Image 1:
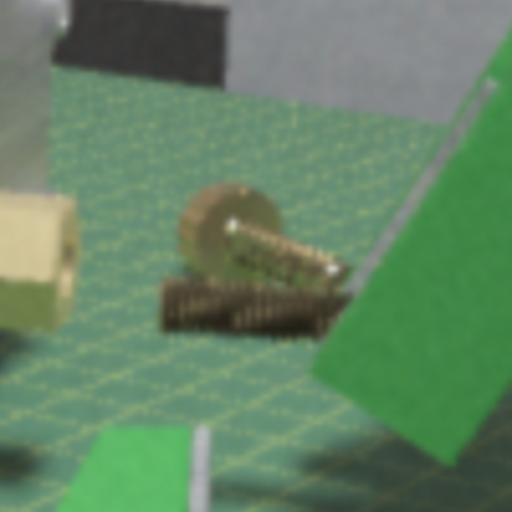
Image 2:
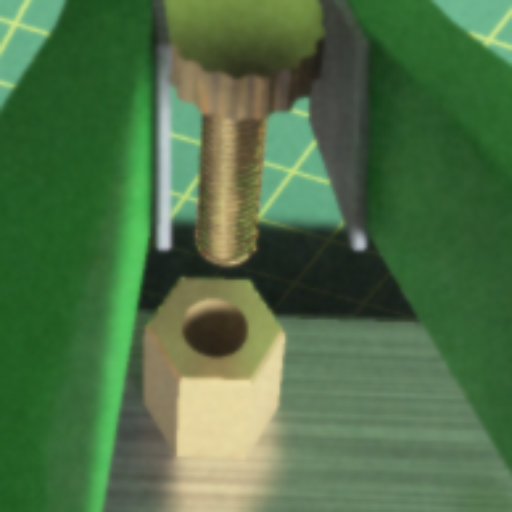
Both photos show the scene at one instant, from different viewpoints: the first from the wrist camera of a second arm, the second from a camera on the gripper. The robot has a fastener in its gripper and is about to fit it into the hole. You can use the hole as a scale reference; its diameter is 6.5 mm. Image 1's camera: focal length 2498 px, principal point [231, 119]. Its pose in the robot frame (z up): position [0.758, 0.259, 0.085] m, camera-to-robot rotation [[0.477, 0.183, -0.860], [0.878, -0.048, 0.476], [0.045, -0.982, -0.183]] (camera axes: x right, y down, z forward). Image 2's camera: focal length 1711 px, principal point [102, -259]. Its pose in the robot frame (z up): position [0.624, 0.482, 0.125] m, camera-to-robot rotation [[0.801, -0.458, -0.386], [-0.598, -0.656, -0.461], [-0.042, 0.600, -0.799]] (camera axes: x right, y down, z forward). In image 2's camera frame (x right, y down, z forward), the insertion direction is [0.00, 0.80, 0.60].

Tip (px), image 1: [162, 304]
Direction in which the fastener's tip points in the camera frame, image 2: [0.00, 0.79, 0.61]
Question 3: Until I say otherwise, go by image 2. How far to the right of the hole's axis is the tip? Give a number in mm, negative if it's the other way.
0.5
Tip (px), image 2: [225, 240]
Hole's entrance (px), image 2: [215, 328]
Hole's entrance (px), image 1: [68, 264]
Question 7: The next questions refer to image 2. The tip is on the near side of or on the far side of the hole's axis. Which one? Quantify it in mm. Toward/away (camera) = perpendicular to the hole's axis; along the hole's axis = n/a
3.1 mm to the far side
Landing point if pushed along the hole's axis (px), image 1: [65, 297]
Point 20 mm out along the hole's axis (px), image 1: [270, 280]
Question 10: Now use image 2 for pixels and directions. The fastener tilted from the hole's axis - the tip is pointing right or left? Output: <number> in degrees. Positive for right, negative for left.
0
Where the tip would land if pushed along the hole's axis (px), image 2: [221, 301]
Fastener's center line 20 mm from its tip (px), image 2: [235, 102]
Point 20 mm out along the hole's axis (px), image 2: [222, 197]
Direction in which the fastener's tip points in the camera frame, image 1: [-0.99, -0.06, 0.14]
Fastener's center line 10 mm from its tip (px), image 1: [263, 311]
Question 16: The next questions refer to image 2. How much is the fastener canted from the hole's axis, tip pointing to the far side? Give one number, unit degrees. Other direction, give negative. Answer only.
1
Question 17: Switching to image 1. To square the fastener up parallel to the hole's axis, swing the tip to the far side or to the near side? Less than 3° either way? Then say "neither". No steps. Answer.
neither
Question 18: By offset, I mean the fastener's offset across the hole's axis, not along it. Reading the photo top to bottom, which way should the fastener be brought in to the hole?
Toward the top
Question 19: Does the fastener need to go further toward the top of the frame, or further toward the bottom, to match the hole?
Further toward the top
